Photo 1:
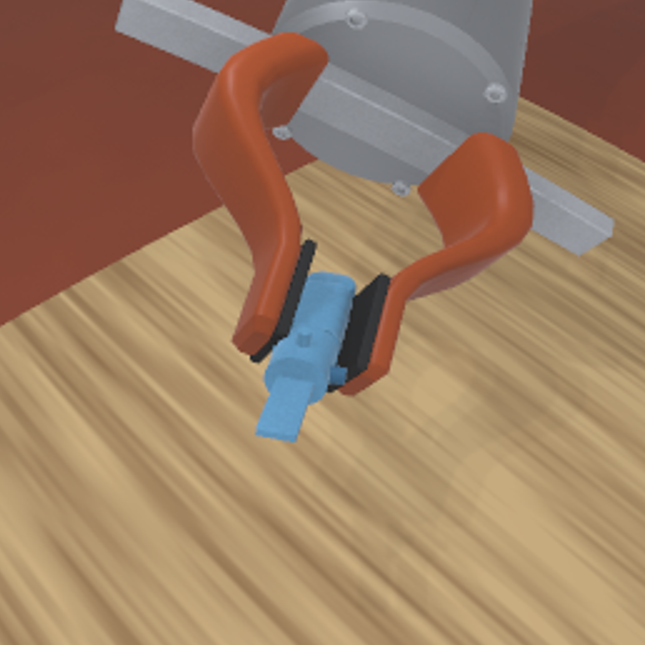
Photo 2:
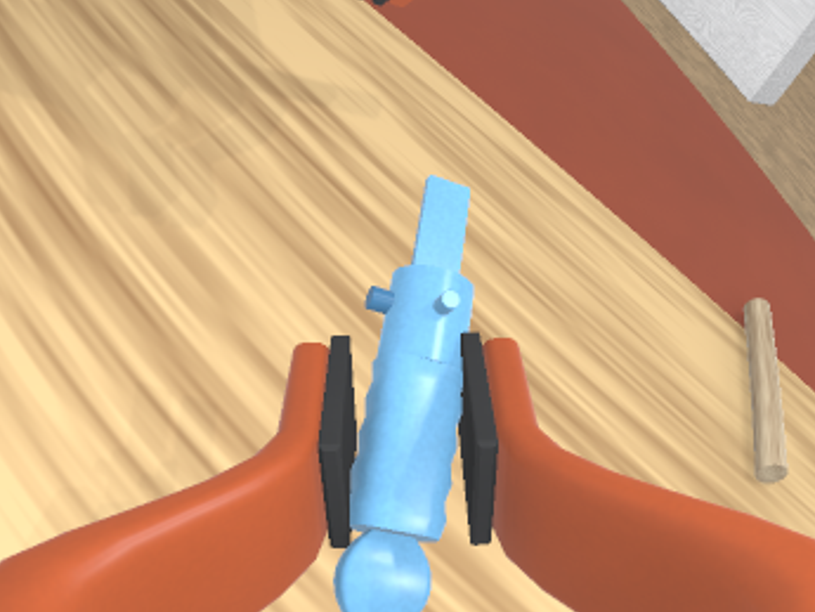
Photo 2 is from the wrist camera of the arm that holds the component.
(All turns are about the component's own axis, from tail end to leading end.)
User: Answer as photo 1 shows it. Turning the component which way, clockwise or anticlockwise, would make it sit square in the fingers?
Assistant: clockwise
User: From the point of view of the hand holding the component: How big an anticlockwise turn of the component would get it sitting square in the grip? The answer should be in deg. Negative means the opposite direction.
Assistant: 22
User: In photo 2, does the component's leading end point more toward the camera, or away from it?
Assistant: away
